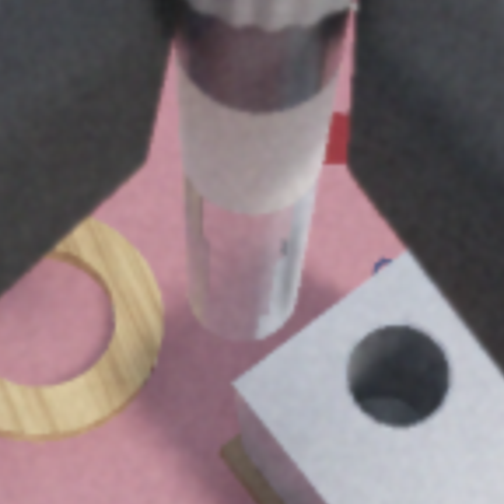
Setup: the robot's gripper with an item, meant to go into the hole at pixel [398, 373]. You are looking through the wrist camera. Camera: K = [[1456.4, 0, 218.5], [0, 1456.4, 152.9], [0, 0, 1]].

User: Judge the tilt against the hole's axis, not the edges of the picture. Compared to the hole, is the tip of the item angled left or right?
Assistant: Left.
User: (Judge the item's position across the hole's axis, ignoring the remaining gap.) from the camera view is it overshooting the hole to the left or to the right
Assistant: to the left
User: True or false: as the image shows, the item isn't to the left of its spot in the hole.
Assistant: False
